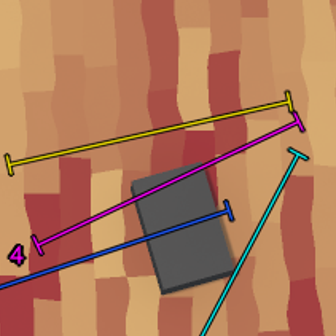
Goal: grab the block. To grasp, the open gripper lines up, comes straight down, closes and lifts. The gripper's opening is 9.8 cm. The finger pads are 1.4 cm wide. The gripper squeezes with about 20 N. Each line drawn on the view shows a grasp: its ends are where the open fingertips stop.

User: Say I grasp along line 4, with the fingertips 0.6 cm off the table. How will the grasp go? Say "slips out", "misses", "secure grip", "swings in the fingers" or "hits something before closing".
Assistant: secure grip
